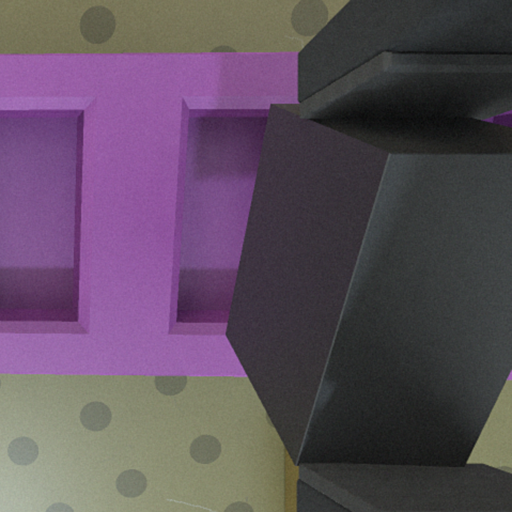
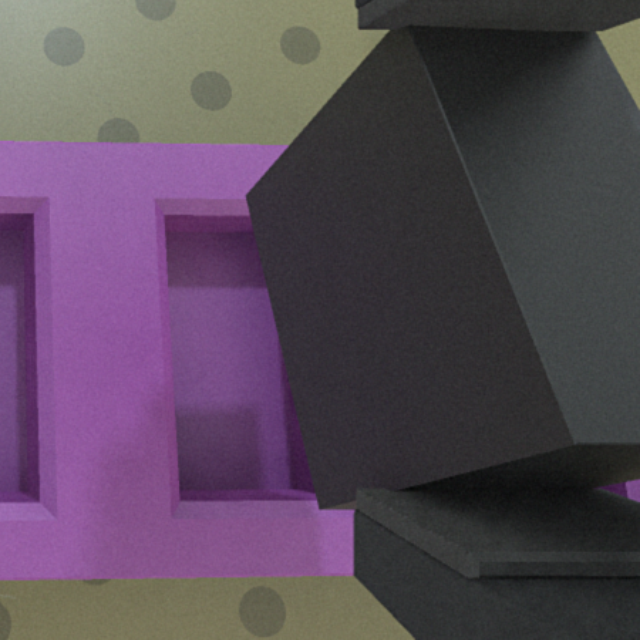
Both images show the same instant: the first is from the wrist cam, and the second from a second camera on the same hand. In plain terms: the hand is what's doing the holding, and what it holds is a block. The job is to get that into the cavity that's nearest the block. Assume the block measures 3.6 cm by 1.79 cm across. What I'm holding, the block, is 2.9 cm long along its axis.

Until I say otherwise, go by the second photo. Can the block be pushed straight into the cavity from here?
No. Tilt the block's tail end 16° down in the image and 6° towards the camera, pivoting on its leading end. Then guide it straight in.
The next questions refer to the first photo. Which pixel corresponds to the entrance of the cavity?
[246, 220]
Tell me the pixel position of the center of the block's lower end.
[308, 231]
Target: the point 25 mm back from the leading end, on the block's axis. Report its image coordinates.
[405, 314]
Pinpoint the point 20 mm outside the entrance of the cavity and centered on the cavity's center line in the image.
[300, 227]
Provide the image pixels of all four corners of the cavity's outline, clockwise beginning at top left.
[192, 107], [319, 107], [296, 325], [179, 324]
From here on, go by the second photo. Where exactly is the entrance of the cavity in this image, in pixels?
[255, 352]
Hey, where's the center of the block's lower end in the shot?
[354, 338]
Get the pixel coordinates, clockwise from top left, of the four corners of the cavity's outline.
[168, 211], [320, 213], [347, 502], [185, 503]
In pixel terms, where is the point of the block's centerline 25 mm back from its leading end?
[538, 229]
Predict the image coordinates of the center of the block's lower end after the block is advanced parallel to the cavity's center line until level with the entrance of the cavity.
[258, 350]
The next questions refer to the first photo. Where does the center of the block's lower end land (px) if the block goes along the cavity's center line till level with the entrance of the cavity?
[243, 221]
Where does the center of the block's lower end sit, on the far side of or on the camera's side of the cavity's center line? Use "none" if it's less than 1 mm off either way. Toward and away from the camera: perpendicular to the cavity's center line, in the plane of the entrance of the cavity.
none
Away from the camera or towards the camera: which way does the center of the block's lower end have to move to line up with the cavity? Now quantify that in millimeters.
away, 0.5 mm
